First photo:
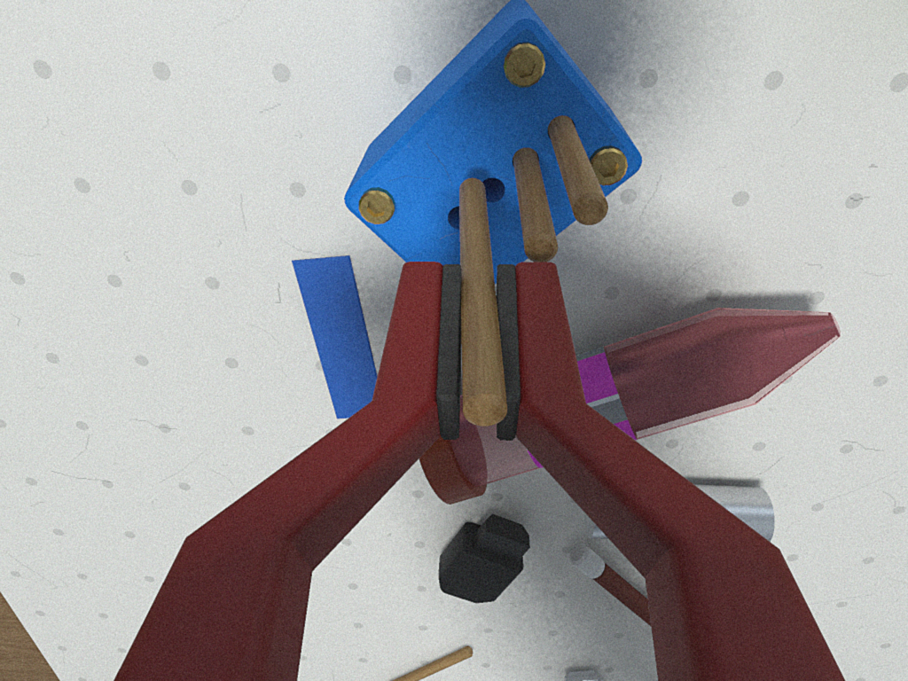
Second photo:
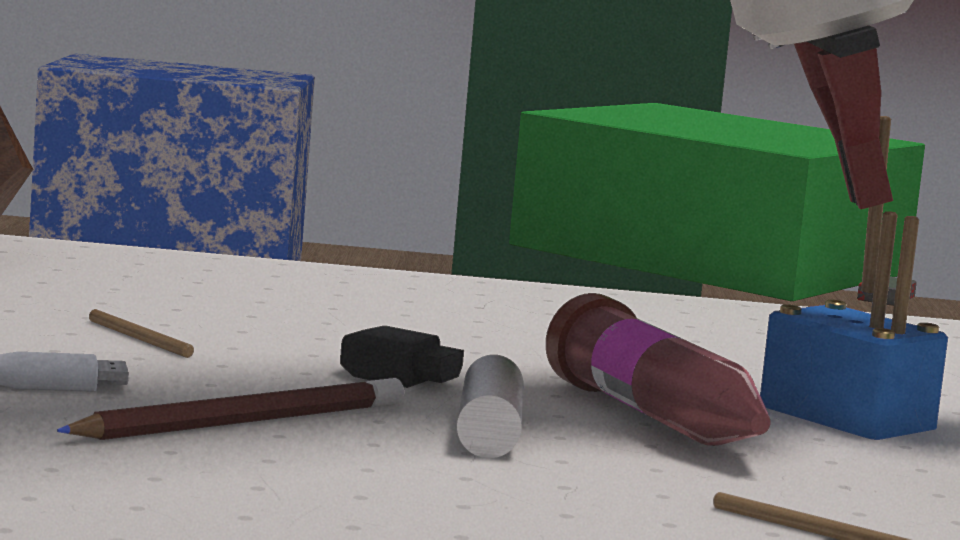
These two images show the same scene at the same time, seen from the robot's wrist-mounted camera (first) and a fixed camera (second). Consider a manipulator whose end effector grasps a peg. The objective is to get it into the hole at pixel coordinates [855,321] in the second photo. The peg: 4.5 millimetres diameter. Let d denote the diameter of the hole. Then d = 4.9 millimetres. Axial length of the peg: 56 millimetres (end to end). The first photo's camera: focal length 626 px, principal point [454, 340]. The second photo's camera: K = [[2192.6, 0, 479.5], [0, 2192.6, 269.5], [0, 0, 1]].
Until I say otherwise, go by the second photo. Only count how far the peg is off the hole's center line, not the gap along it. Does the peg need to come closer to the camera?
Yes.

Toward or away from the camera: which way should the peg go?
Toward the camera

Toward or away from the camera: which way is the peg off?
Away from the camera

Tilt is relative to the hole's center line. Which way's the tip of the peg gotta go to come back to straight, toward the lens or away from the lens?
Toward

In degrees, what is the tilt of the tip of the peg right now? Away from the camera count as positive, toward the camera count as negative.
+2.5°

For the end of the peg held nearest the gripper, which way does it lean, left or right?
left

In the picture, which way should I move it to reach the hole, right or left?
left

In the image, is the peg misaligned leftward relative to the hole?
No

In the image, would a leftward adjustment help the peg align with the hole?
Yes
